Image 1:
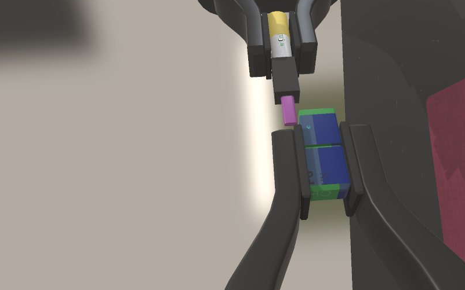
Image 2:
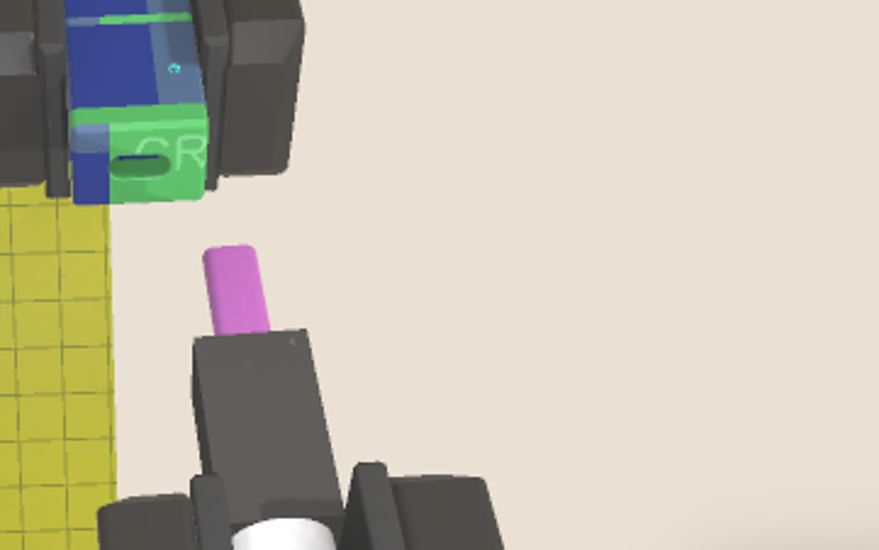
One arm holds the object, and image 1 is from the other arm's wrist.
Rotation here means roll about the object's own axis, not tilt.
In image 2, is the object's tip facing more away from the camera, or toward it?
Away

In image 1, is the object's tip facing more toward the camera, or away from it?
Toward
